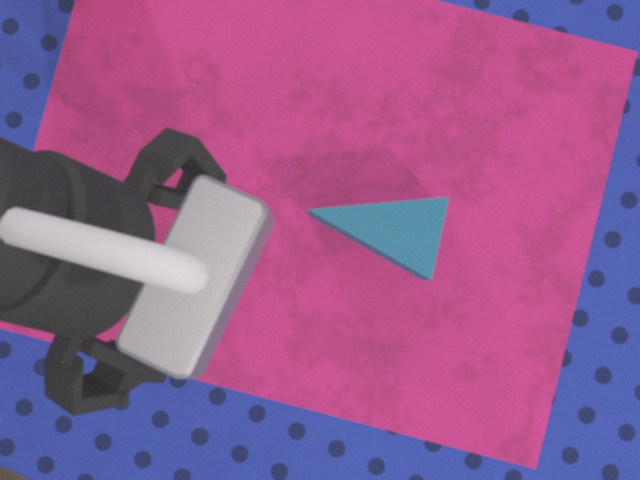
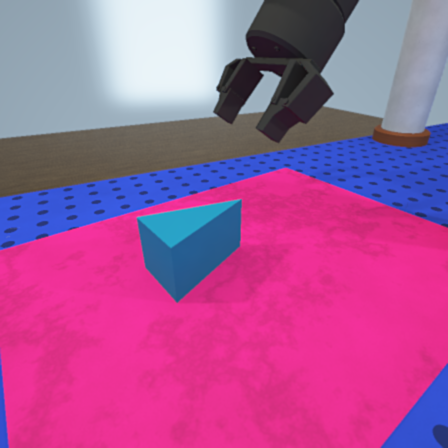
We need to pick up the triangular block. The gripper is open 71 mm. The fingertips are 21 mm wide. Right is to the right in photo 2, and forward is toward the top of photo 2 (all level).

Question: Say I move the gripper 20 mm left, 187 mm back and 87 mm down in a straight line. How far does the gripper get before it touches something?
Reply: About 128 mm
